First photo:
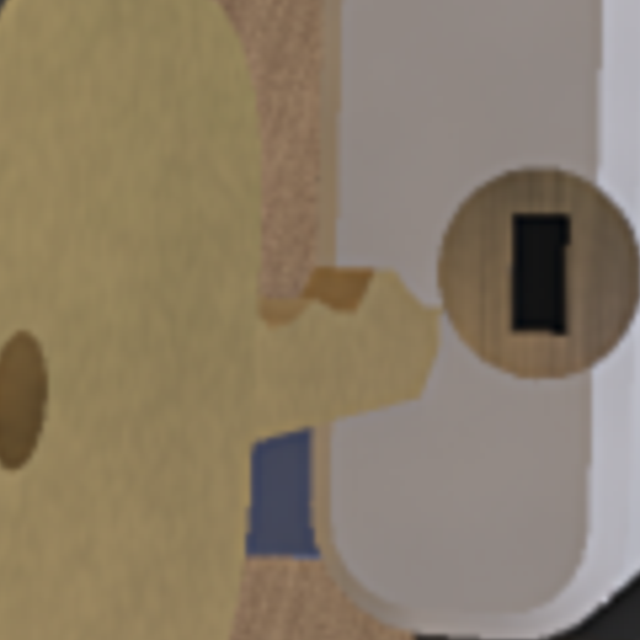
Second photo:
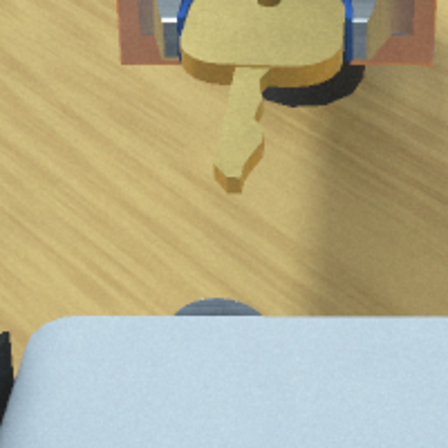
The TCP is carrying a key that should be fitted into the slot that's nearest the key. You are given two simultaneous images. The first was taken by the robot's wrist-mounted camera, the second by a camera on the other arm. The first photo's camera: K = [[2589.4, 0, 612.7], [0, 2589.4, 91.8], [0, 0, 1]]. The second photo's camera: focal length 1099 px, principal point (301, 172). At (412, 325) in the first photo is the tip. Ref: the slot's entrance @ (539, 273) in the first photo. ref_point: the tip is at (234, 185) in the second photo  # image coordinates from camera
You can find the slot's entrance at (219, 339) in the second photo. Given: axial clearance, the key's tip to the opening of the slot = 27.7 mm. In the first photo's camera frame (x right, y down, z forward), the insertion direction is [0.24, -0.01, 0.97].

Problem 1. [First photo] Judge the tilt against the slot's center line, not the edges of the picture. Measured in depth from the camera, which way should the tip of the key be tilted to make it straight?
Toward the camera
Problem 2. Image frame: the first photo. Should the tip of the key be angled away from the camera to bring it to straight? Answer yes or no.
no
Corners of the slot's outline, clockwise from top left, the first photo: (512, 212), (570, 214), (567, 335), (509, 332)
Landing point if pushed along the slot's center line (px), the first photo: (564, 276)
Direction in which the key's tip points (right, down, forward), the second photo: [-0.07, 0.60, -0.80]
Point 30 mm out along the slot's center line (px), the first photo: (366, 326)
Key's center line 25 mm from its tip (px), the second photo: (254, 84)
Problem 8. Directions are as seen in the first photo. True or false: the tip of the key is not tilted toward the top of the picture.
True
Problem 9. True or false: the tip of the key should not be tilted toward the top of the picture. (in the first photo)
False
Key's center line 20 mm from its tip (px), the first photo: (273, 347)
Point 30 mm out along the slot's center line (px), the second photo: (236, 185)
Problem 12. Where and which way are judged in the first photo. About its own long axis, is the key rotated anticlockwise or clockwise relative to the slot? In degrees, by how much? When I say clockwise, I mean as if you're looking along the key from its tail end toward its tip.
0°
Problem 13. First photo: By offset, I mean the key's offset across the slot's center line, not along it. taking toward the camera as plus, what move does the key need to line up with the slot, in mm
-1.4 mm
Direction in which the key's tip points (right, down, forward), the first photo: [0.20, 0.05, 0.98]
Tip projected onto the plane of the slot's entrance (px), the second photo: (218, 329)
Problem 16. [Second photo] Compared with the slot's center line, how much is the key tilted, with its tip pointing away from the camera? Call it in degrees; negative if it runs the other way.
3
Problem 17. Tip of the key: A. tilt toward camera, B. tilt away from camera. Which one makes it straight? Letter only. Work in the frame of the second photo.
A
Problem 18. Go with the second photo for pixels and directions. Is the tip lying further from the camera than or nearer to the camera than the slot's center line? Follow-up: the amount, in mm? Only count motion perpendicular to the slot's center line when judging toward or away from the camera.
1.5 mm nearer
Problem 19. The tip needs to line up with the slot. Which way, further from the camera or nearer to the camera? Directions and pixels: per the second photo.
Further
